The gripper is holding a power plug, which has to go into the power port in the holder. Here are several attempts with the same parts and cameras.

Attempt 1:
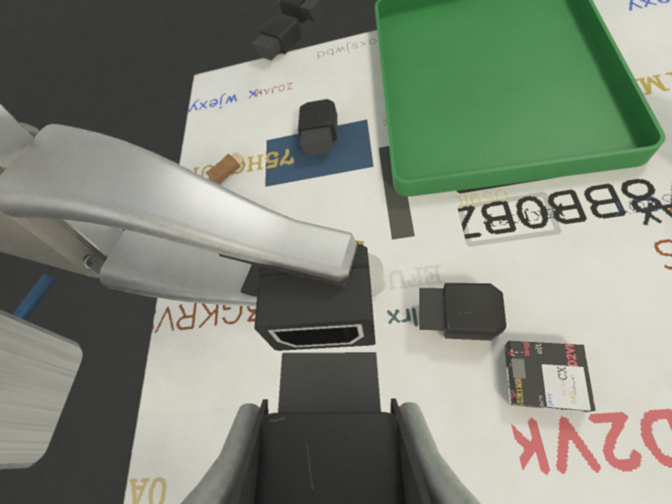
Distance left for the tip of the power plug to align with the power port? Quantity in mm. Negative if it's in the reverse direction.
2.7
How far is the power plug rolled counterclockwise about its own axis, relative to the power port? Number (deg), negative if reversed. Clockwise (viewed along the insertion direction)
-8
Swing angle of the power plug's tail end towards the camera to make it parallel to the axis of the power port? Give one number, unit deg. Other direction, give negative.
-5
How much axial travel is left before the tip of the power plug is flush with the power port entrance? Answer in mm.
9.3 mm

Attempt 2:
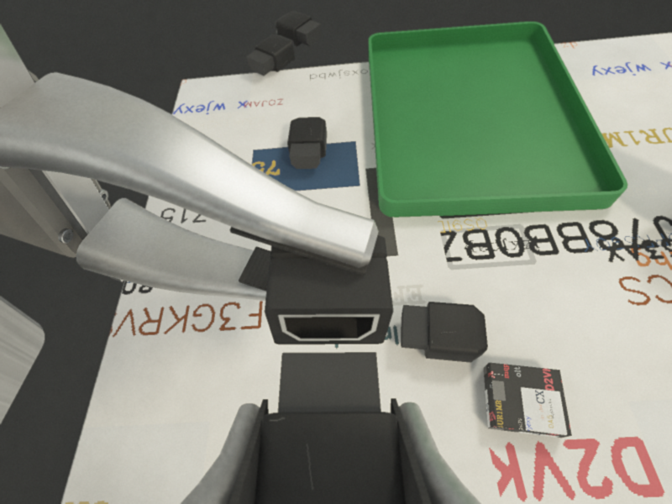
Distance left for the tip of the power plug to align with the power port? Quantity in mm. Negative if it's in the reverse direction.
0.0
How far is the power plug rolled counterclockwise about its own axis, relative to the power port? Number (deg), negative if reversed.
0
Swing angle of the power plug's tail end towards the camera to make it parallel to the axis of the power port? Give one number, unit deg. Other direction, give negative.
0
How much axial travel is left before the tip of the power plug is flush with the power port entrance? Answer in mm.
9.2 mm

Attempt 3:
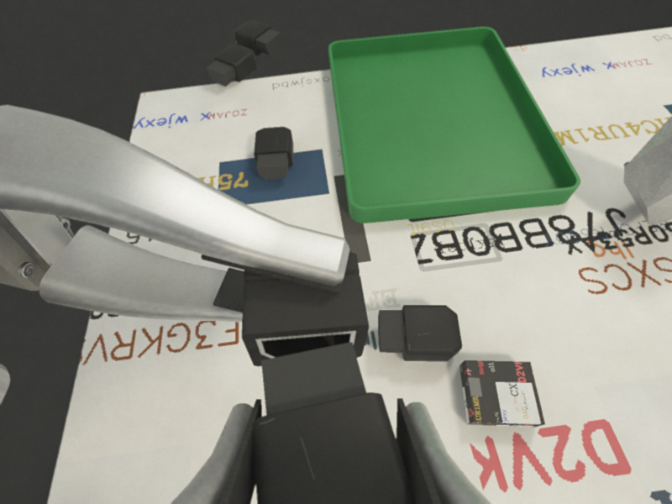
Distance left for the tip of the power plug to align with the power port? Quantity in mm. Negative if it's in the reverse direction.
0.2
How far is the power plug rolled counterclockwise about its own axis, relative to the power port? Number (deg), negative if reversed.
1
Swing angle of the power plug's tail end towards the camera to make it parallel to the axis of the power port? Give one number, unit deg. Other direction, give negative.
-7
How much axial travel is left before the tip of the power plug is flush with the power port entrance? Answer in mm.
5.2 mm

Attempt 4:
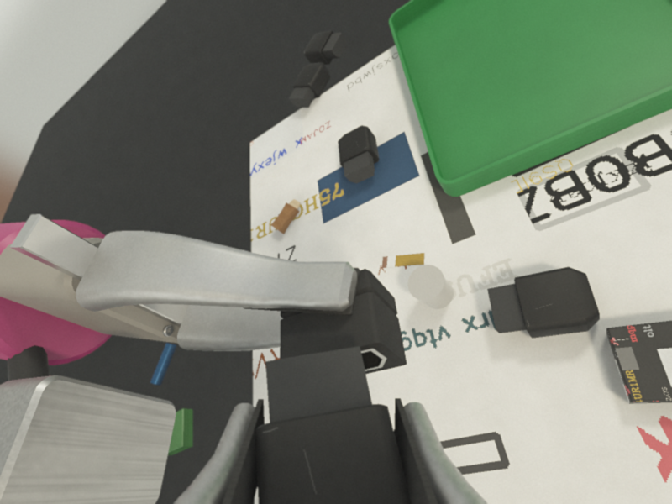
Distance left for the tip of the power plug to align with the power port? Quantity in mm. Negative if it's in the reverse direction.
-8.3
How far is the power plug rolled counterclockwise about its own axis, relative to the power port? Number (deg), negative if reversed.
-29
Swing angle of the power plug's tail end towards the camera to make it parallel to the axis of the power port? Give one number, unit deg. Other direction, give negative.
1
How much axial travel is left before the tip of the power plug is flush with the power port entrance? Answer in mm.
3.8 mm

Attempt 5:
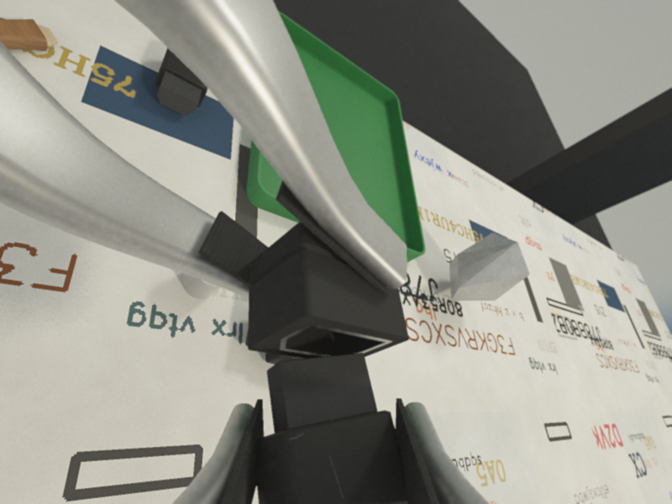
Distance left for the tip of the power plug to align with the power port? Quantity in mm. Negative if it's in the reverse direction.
-5.0
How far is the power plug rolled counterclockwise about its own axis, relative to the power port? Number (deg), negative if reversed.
13
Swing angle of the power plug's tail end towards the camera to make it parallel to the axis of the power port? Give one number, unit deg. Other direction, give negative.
5
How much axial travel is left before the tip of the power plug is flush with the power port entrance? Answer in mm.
2.1 mm
